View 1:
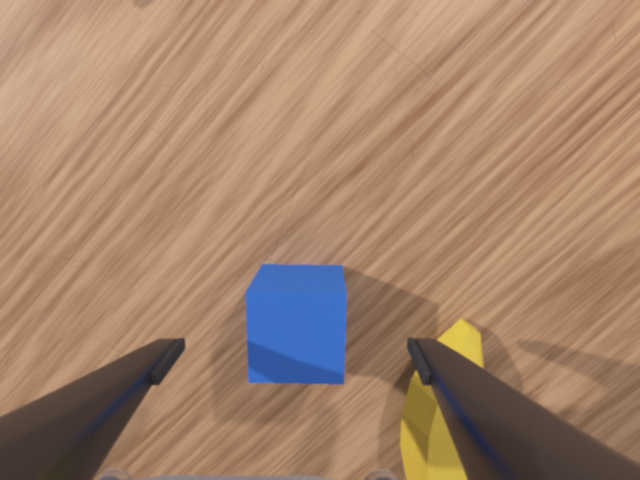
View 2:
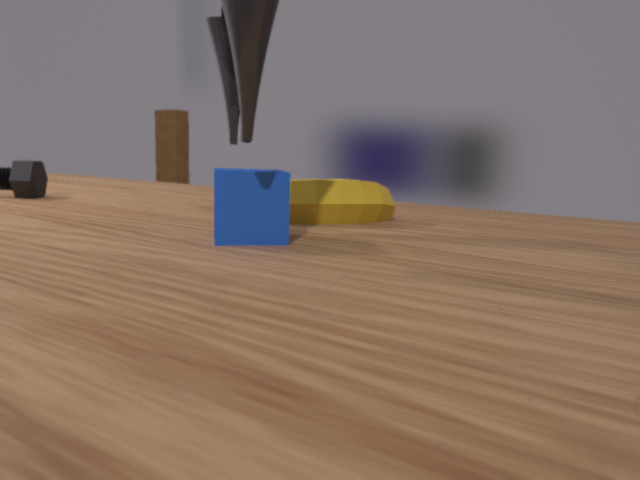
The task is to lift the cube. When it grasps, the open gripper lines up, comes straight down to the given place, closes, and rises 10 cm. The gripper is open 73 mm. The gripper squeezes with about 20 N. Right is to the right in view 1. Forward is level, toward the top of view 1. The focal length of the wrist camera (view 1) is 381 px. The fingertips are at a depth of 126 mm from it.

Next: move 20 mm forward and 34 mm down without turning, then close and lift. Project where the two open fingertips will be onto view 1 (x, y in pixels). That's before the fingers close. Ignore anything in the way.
[211, 257] and [391, 256]

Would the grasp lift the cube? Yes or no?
No
